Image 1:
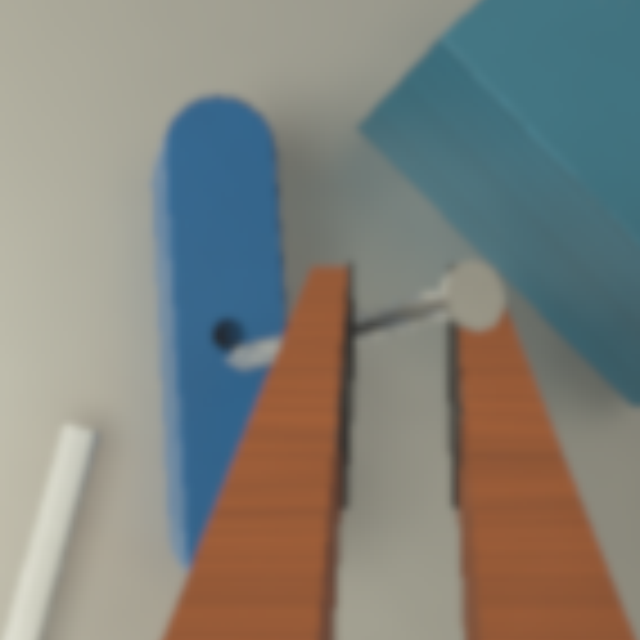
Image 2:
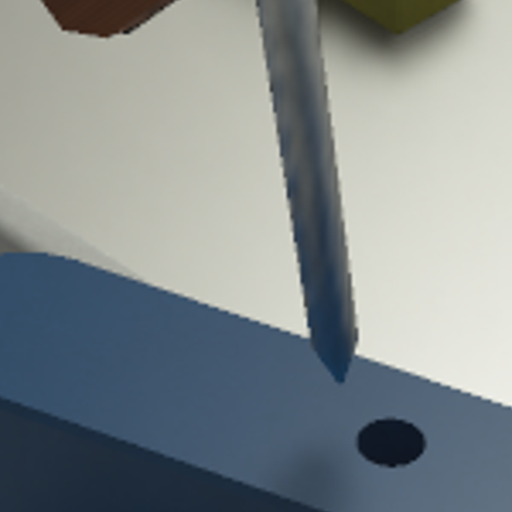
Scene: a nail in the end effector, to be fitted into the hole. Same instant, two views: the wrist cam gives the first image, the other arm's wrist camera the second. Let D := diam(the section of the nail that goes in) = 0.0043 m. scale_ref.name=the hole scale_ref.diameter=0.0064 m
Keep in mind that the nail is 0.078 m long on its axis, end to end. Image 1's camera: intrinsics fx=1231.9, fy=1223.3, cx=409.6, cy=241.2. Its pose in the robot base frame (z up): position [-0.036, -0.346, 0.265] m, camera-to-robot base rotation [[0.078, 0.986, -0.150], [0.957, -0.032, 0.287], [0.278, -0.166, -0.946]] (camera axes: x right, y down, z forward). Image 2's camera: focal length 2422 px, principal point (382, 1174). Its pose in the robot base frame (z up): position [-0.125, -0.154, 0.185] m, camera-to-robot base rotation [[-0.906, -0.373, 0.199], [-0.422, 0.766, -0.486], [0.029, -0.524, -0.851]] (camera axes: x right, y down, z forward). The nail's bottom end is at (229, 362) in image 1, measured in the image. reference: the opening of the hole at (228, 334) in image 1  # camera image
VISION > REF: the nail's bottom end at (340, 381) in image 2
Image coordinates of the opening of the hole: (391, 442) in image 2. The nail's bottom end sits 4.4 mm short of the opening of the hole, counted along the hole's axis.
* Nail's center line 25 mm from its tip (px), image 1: (291, 345)
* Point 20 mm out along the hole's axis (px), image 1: (244, 324)
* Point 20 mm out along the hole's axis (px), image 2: (398, 257)
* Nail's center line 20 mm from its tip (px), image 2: (320, 238)
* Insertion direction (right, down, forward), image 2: [-0.03, 0.52, 0.85]
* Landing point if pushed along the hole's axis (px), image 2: (339, 419)
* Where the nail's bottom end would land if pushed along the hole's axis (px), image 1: (226, 364)
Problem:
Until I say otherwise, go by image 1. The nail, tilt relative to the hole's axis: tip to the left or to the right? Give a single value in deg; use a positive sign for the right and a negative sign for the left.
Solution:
-16
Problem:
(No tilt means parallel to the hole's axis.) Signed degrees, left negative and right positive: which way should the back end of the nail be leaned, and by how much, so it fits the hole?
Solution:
-16°
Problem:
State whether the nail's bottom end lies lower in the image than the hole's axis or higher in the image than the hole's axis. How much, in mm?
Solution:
6 mm lower
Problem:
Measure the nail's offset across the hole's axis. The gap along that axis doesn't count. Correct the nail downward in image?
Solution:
No
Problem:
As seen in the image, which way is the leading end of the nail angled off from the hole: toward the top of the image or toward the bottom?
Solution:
bottom
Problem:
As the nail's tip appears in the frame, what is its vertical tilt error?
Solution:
Tip tilted down
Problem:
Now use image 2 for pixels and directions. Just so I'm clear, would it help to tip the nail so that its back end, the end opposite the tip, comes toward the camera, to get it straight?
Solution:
No
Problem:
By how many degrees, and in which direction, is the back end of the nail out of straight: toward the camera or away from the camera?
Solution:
16°, toward the camera
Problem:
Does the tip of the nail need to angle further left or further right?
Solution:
Further left
